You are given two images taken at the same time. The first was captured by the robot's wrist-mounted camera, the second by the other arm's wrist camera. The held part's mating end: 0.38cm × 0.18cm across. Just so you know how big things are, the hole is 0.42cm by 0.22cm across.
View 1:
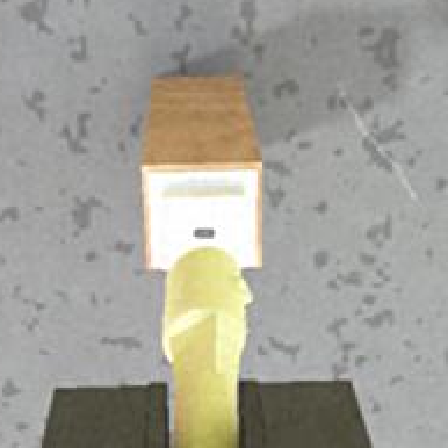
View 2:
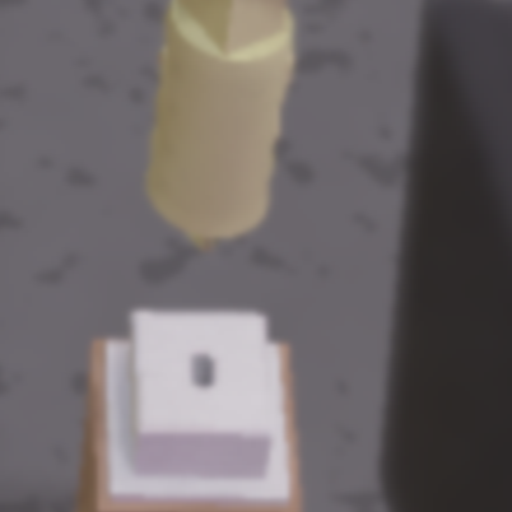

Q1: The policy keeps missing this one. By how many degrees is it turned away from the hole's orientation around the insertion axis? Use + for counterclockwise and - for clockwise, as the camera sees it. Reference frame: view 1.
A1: 30.1°

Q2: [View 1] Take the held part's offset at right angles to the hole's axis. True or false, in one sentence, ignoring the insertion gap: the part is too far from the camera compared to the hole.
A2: False, it is not too far from the camera.

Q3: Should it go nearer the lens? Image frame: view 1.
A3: No

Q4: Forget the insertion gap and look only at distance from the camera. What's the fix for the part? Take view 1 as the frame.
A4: Move it away from the camera.
